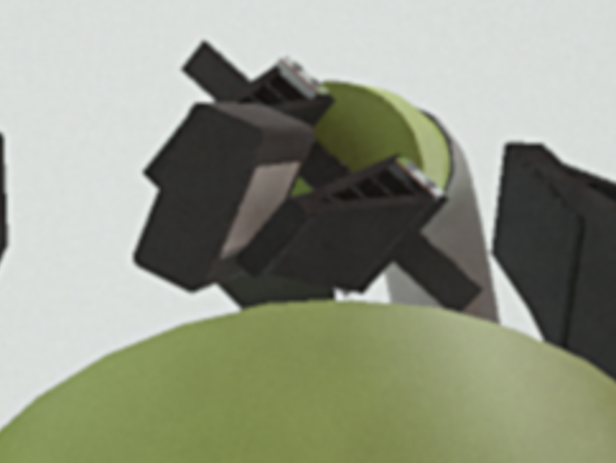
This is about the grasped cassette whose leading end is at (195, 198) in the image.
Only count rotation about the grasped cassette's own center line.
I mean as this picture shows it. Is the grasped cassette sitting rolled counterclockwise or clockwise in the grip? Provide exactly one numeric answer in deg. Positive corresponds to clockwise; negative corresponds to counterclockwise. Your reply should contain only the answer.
-18
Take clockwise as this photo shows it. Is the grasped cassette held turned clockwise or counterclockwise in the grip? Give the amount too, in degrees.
18 deg counterclockwise
